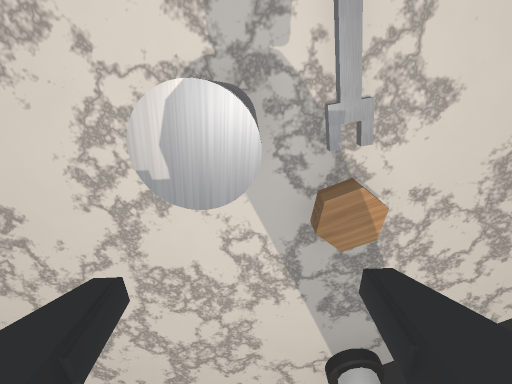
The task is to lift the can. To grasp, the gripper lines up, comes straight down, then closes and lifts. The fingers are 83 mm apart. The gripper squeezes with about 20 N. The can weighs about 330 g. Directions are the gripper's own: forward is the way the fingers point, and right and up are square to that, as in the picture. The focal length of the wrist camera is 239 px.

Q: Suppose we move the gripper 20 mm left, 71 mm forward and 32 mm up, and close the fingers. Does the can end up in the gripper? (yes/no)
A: yes

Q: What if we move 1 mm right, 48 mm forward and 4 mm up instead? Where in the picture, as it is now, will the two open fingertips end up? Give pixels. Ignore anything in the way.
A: [169, 213] and [325, 208]

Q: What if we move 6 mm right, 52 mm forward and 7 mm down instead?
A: [183, 225] and [329, 220]

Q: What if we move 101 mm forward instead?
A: [191, 183] and [303, 179]

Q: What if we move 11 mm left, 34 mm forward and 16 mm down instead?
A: [145, 261] and [307, 256]

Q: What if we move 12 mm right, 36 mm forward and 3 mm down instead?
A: [187, 236] and [353, 230]

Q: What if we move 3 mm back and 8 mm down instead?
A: [129, 310] and [359, 302]
